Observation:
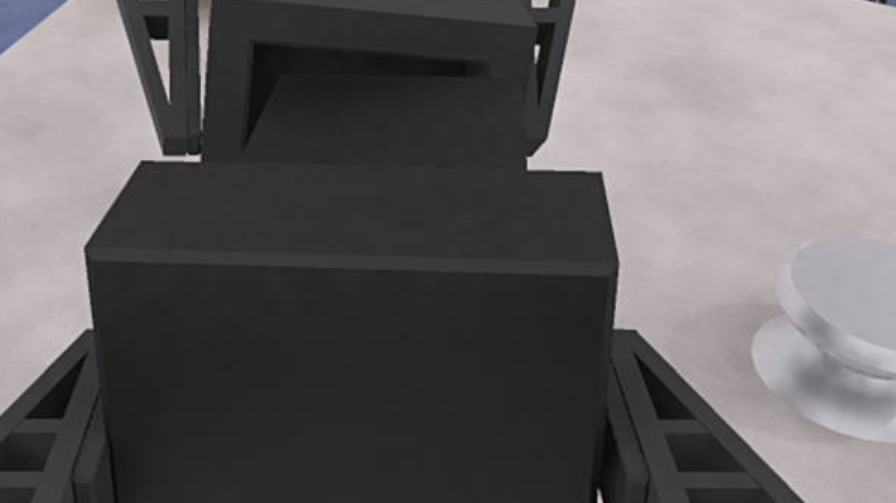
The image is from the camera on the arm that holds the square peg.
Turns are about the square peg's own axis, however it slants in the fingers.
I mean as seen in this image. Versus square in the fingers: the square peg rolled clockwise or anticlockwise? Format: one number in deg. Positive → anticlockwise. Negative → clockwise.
0
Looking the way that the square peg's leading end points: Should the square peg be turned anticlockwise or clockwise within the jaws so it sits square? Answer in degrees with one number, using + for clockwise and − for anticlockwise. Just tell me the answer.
0
